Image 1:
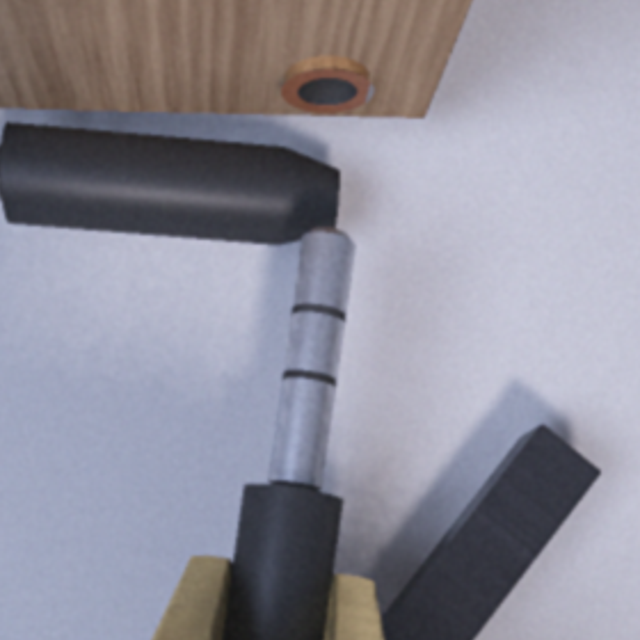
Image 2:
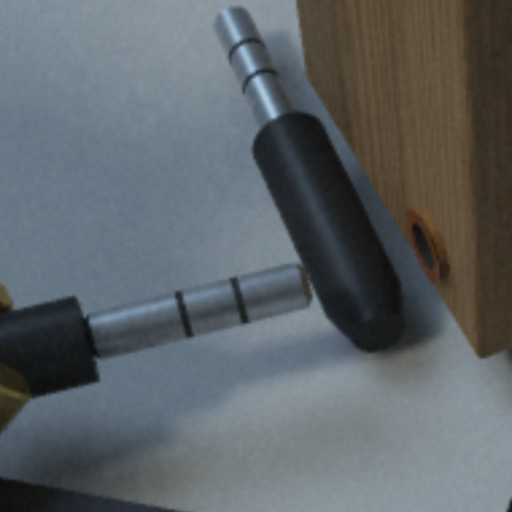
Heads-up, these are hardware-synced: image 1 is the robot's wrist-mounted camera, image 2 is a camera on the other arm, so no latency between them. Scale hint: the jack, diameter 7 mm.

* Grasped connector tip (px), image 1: (330, 234)
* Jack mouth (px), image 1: (327, 91)
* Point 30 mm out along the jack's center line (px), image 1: (331, 351)
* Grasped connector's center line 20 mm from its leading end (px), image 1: (305, 406)
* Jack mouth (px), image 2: (423, 246)
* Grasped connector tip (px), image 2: (308, 283)
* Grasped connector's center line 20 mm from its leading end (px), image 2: (161, 320)
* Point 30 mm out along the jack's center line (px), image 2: (217, 323)
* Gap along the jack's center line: 16.8 mm
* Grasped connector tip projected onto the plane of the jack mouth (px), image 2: (422, 241)
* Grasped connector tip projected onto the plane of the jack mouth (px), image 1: (327, 87)
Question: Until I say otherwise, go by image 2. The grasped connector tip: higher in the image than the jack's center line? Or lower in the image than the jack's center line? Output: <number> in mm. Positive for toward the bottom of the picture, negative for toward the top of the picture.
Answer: -0.7
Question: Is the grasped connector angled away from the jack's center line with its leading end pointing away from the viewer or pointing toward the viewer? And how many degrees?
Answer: 7 degrees toward
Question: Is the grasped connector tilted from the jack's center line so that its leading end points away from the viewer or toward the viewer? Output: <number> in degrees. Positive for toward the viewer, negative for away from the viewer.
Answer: 7
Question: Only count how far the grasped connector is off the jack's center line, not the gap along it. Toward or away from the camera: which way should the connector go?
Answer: Away from the camera
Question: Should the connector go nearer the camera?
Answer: No
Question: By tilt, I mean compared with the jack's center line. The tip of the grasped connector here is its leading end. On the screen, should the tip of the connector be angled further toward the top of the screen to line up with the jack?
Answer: Yes
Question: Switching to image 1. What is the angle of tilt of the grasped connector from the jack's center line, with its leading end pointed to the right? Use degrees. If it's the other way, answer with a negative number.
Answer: 9
